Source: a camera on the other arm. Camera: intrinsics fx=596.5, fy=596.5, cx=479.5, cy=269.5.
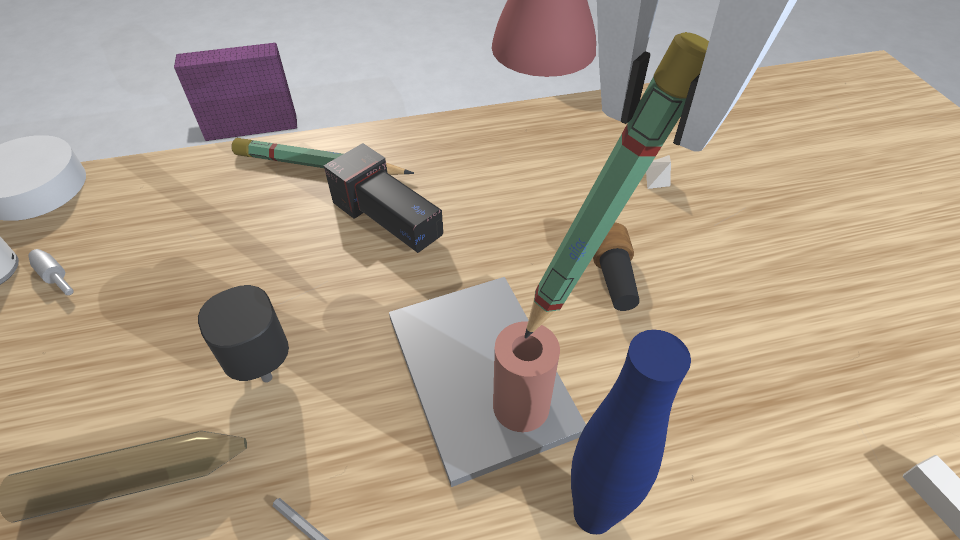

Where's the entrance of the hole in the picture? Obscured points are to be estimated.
(527, 347)
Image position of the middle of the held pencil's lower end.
(525, 337)
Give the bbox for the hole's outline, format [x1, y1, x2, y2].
[511, 335, 542, 361]
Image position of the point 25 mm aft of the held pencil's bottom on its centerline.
(550, 295)
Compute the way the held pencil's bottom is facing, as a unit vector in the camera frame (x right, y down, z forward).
[-0.28, 0.65, 0.71]
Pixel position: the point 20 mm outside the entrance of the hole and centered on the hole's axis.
(530, 316)
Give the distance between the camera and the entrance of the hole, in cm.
22.7 cm
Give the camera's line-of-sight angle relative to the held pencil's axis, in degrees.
41°
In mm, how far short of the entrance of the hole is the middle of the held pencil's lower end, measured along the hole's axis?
7 mm
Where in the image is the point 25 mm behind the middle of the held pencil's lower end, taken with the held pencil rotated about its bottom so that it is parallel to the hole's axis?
(529, 295)
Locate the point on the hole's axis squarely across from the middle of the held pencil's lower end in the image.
(528, 337)
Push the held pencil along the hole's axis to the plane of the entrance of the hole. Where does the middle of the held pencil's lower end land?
(524, 347)
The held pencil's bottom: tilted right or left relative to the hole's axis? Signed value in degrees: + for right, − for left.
-16
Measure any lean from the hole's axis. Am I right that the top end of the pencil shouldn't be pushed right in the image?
Yes
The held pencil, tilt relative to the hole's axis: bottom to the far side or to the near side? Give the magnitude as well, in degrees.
near side, 4°
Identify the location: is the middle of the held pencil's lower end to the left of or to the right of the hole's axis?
left
